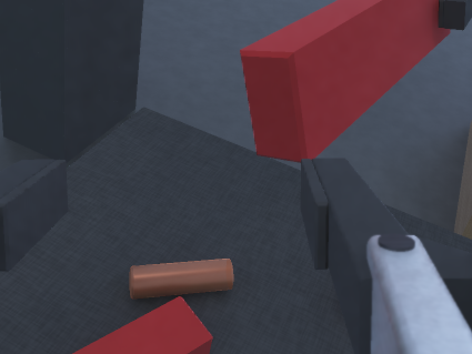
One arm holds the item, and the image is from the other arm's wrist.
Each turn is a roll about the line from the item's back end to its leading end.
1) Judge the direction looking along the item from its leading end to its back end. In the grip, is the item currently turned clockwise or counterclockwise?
counterclockwise
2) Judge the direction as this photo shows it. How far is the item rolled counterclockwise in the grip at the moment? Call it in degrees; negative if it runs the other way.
6.1
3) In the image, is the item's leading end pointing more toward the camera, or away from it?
toward
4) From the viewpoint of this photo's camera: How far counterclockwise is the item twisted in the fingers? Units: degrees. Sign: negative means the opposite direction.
6.1
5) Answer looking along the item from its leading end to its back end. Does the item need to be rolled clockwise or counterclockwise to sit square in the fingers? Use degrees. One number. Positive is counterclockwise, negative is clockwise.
-6.1
